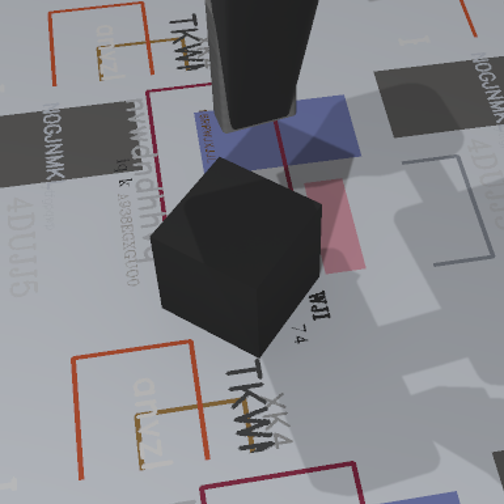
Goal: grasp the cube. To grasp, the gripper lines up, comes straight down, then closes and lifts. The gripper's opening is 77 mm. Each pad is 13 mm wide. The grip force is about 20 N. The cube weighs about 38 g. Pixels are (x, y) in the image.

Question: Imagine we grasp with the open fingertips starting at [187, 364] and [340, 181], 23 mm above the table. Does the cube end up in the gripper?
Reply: Yes.
